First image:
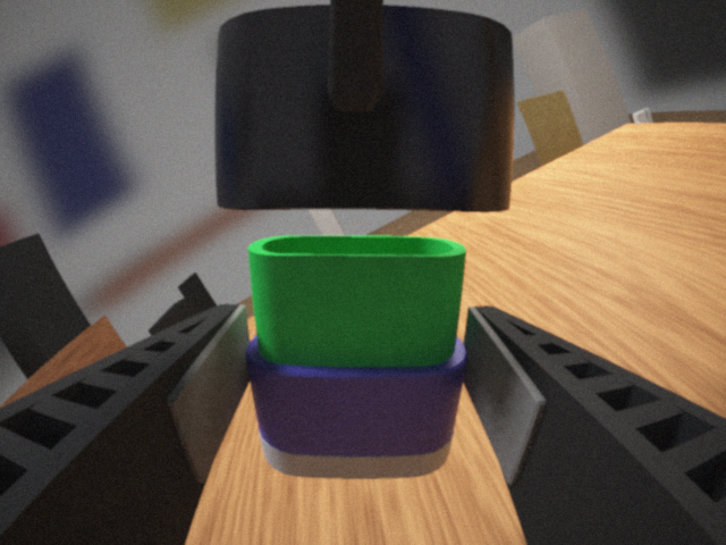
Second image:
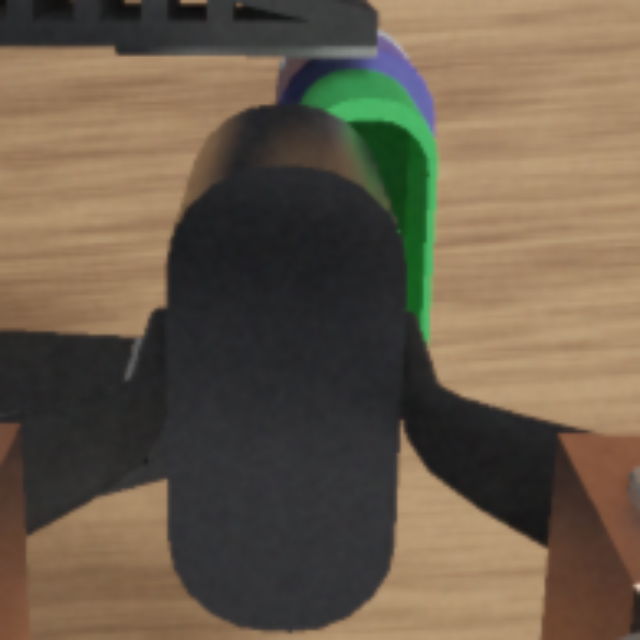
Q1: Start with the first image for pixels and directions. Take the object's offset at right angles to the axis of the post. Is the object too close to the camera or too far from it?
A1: Too close
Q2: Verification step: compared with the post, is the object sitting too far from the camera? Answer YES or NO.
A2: NO
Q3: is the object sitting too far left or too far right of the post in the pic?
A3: too far right
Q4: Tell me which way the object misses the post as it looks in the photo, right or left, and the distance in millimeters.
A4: Right, 1.1 millimeters
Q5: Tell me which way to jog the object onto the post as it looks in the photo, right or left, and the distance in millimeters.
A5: Left, 1.1 millimeters
